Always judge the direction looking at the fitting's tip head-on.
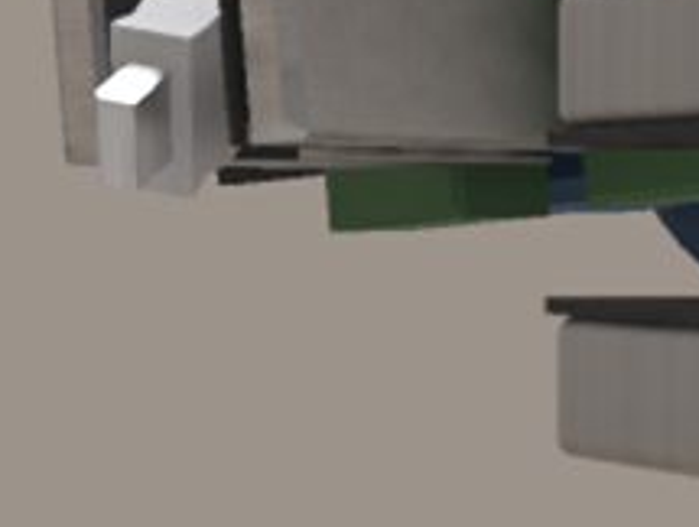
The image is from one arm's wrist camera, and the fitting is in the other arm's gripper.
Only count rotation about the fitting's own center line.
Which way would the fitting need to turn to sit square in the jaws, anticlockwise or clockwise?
Anticlockwise
